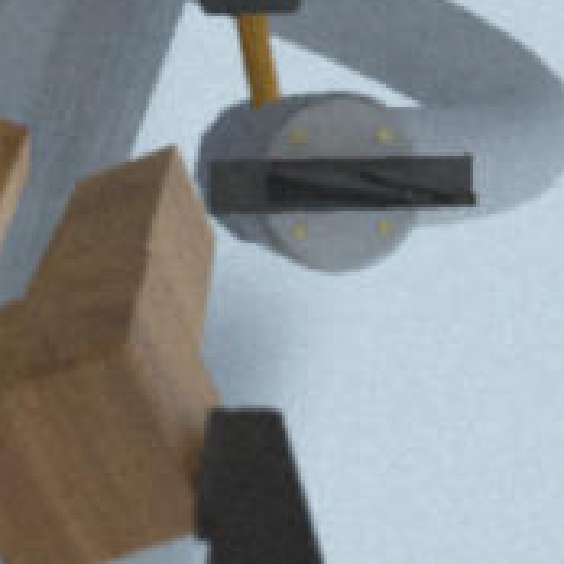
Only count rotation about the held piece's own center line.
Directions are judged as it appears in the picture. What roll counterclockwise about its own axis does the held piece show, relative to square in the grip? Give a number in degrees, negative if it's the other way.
20
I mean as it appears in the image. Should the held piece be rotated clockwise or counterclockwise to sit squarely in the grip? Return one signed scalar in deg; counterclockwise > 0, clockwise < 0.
-20
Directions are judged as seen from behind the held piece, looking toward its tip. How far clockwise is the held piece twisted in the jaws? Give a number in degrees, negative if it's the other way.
-20
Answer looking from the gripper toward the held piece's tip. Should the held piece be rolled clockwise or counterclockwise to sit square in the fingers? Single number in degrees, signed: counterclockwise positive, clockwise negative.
-20
